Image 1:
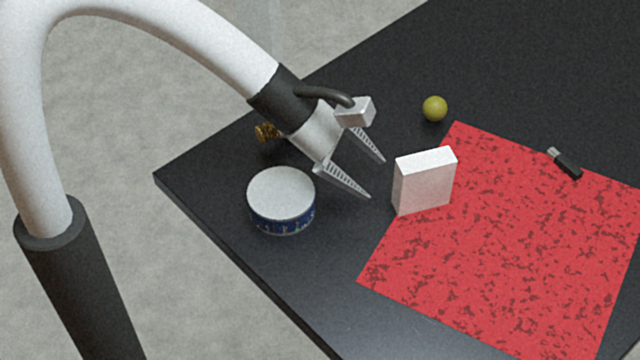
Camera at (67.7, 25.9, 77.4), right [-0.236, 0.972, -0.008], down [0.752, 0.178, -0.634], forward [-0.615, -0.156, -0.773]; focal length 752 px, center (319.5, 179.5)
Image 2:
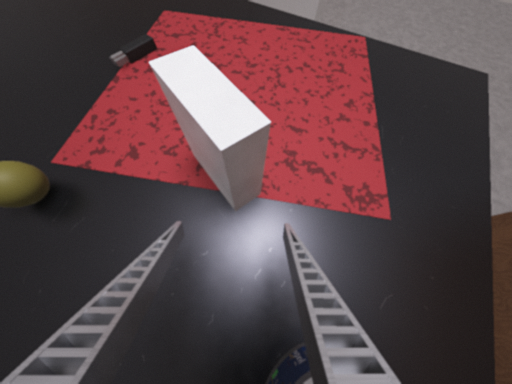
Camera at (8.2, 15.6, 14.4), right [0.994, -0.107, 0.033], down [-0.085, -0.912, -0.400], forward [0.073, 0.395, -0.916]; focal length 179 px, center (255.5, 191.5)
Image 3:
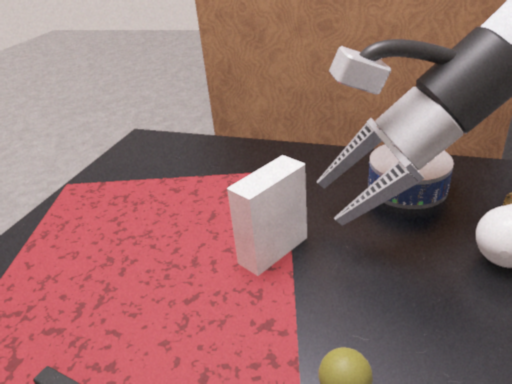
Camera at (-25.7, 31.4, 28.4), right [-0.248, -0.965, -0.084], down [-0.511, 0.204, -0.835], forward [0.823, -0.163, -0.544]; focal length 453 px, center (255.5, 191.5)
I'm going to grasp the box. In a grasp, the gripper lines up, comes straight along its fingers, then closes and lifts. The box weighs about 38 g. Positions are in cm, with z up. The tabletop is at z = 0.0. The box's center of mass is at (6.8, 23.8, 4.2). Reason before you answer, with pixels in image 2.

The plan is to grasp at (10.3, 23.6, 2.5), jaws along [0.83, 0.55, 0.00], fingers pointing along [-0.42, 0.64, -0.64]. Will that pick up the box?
Open fingertips: (236, 178) and (293, 139)
Their height above the table: 2.5 cm
Way in: a finger hits the box at (247, 179).
Answer: No.
